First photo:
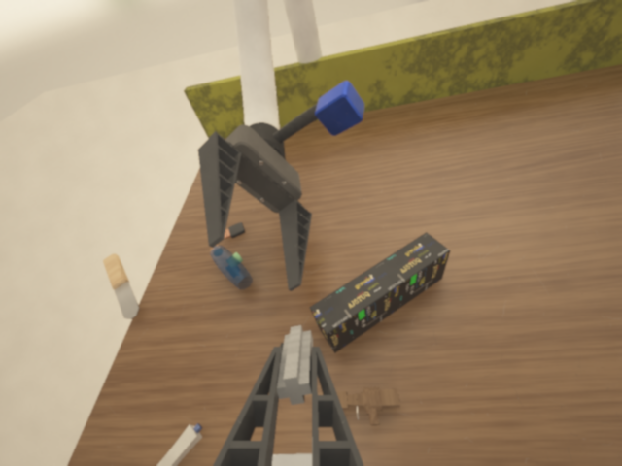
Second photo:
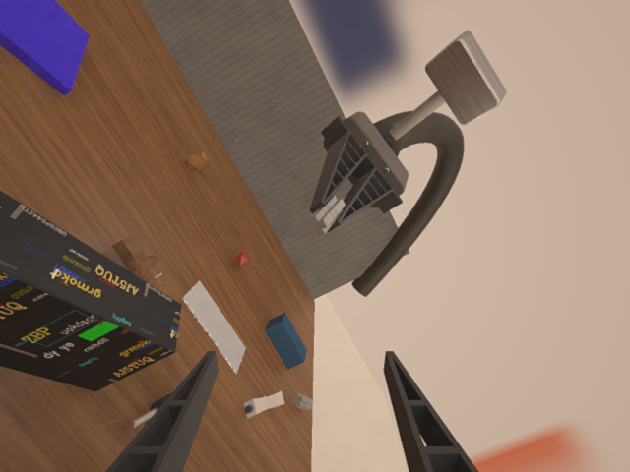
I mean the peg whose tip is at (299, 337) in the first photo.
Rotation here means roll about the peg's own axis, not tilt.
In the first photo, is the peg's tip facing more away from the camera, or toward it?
away
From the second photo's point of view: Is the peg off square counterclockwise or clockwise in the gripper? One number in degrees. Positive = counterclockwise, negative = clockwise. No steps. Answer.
-13
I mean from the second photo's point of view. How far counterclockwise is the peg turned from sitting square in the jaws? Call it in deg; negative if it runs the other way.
-13
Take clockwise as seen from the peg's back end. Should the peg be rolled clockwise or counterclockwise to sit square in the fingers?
clockwise
